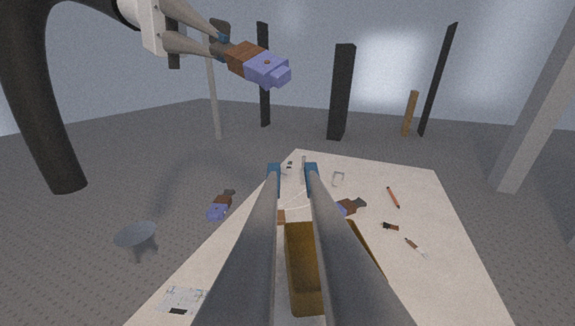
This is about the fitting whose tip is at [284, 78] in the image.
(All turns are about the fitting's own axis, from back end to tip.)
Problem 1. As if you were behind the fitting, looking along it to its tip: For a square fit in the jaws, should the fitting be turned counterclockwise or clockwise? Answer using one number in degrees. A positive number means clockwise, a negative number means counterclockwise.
-24

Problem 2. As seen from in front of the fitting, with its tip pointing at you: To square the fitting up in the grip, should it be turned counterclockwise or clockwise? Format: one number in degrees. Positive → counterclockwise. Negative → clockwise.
-24

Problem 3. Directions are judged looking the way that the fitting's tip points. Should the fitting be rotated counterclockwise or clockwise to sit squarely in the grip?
Counterclockwise
